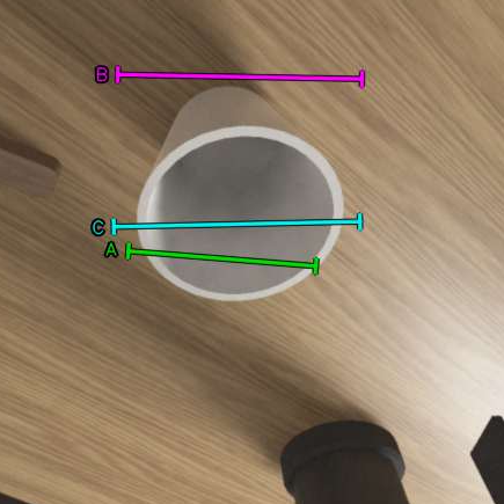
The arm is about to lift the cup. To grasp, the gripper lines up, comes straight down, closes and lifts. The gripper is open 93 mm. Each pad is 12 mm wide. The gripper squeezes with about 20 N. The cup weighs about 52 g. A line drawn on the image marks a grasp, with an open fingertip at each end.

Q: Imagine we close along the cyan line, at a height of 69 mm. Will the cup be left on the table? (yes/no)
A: no
